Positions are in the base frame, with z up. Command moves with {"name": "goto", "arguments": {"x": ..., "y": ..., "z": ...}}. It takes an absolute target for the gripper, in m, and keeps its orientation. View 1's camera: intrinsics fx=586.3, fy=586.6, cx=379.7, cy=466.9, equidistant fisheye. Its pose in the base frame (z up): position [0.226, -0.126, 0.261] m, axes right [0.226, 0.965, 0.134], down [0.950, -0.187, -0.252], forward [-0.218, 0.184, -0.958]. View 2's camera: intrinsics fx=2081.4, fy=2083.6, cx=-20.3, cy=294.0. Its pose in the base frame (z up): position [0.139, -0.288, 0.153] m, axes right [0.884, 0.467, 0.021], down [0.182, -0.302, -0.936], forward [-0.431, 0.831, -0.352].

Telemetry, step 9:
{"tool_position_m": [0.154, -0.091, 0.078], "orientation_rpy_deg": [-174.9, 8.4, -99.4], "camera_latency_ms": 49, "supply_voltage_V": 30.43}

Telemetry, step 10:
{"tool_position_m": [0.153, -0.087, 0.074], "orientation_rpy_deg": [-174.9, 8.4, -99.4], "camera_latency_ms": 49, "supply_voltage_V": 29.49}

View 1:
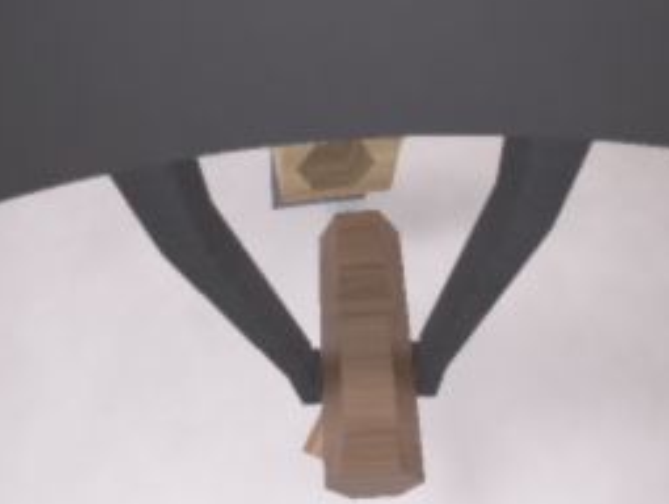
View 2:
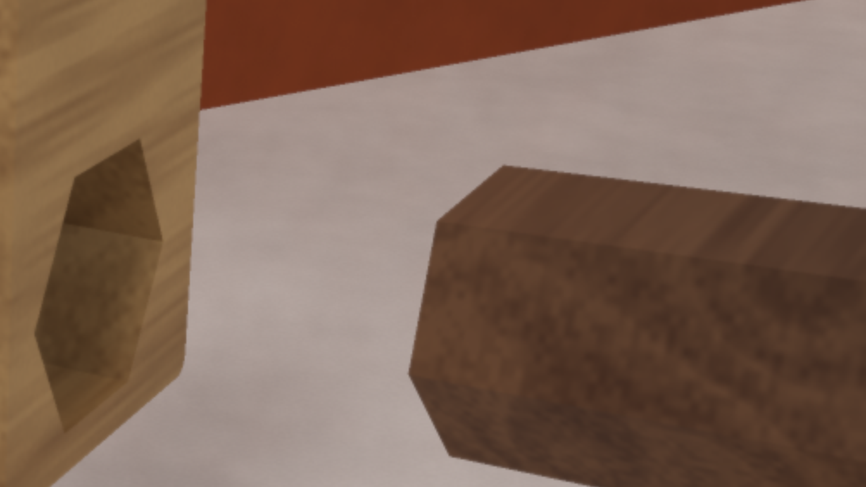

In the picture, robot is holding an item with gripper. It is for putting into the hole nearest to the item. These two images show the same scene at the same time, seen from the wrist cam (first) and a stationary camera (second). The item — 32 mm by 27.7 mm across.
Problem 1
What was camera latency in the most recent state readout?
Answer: 49 ms
